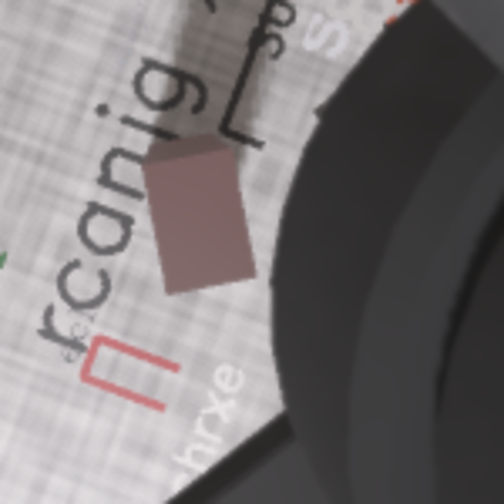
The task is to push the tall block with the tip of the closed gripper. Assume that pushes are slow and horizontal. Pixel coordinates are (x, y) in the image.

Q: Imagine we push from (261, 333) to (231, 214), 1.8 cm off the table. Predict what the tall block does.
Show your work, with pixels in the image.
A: In the image, it goes mostly up.
The center of mass is at (192, 198). Projected to the push's height, it's at (189, 187).
The push's line passes right of the center of mass.
Pushing up, right of the center of mass, turns it counterclockwise.
Answer: It slides, and turns counterclockwise by about 10° (seen from above).
